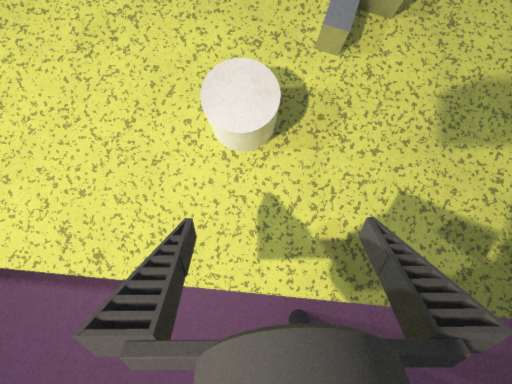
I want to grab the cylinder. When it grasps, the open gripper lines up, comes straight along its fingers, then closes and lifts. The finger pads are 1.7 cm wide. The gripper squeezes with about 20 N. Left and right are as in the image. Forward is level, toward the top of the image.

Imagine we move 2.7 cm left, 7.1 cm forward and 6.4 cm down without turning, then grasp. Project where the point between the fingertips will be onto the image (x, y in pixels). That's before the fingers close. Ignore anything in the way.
(241, 148)

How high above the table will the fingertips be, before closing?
1.4 cm

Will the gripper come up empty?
Yes

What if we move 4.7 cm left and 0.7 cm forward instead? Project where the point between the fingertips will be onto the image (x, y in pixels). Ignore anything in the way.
(201, 215)

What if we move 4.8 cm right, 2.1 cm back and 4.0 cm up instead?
(399, 277)

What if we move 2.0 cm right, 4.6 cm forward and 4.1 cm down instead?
(297, 168)

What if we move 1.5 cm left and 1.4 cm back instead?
(255, 250)

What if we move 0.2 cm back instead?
(278, 230)

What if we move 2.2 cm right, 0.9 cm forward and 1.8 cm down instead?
(308, 214)

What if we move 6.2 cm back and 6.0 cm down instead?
(272, 300)

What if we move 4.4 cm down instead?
(273, 225)
